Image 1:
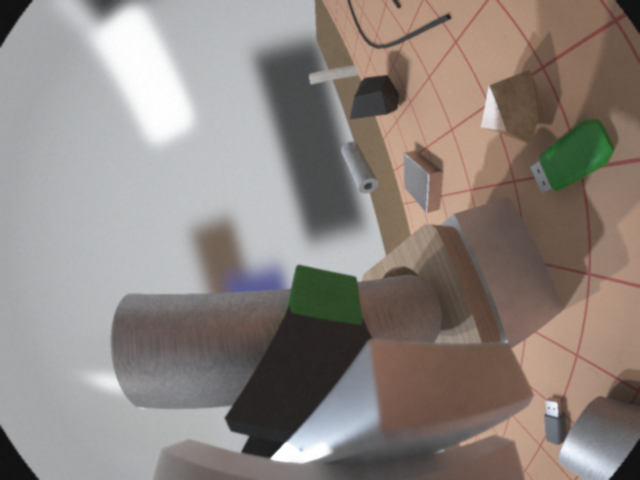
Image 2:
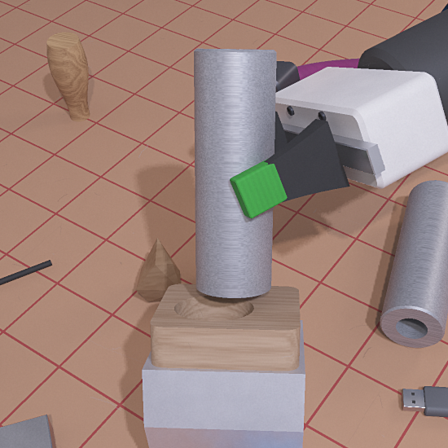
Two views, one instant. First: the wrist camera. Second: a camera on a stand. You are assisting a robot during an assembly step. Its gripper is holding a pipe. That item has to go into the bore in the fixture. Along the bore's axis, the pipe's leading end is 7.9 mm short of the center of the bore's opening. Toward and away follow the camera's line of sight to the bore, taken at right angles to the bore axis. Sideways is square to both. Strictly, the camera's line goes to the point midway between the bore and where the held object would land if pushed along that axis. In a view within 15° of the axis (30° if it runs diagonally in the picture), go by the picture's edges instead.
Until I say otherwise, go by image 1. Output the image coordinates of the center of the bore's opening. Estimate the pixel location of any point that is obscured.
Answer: x=401, y=302

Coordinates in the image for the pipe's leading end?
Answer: x=409, y=314

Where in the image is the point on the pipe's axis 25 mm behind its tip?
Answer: x=368, y=325

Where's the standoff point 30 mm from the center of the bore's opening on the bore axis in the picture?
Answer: x=355, y=311

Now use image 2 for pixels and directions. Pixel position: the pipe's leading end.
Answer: x=233, y=285

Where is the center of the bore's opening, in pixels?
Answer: x=214, y=307

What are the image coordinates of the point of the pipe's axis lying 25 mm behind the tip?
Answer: x=233, y=237

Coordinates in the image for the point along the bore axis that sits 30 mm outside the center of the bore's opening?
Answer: x=213, y=248

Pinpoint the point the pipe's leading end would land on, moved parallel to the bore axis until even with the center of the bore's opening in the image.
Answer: x=233, y=301

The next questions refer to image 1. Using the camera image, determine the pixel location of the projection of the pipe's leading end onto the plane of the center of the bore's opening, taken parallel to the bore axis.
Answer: x=420, y=310

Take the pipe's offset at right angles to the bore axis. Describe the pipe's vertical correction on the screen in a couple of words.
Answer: Move it up

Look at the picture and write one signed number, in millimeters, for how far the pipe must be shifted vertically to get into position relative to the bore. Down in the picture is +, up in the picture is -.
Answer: -7.1 mm

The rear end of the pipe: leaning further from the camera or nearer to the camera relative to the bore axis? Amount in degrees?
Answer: 1 degree further

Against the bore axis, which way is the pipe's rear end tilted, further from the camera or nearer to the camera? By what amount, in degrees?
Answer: 1 degree further

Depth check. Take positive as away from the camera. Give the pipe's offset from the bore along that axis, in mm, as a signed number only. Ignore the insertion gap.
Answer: -12.2

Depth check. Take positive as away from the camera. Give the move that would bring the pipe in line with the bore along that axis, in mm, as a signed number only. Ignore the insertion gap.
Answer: +12.2

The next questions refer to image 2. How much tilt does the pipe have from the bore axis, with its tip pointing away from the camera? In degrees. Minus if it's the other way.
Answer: 1
